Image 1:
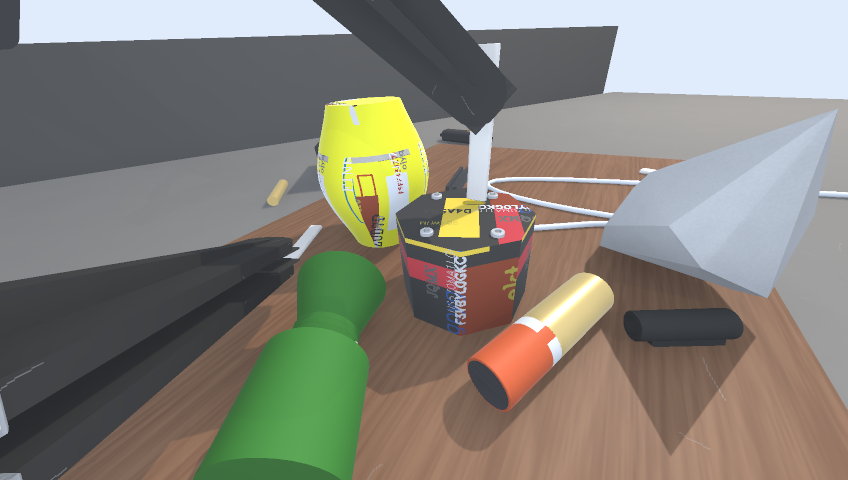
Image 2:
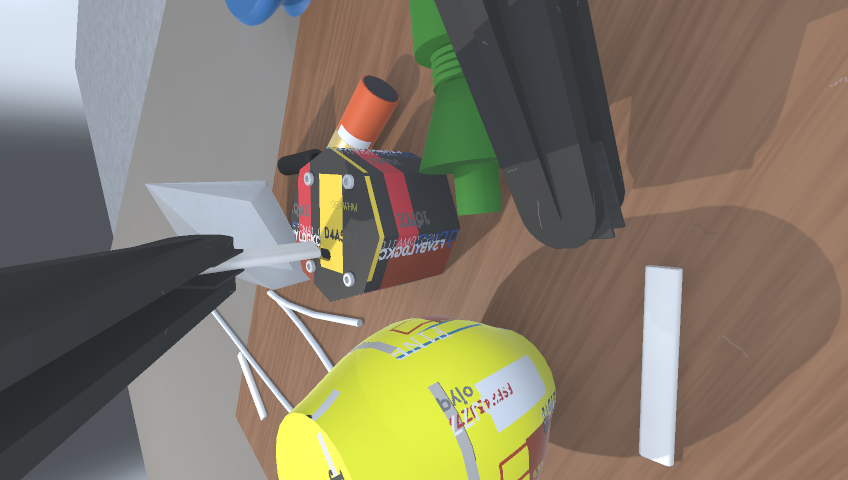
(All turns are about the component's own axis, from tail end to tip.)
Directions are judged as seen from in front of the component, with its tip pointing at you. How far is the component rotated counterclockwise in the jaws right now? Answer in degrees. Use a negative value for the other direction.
22
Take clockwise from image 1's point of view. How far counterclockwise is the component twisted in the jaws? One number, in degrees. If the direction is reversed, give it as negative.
-22
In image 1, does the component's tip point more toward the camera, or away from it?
away
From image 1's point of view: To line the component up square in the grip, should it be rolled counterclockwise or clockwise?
counterclockwise
